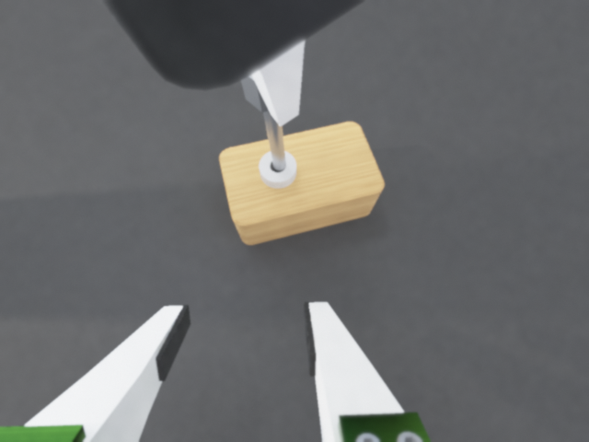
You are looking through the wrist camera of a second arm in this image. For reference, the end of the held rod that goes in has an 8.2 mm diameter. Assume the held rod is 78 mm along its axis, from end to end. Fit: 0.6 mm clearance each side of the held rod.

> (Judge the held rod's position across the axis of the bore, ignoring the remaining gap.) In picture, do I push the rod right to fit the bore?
No

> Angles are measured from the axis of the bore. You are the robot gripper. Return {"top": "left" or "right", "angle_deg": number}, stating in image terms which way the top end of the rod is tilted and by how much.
{"top": "left", "angle_deg": 2}
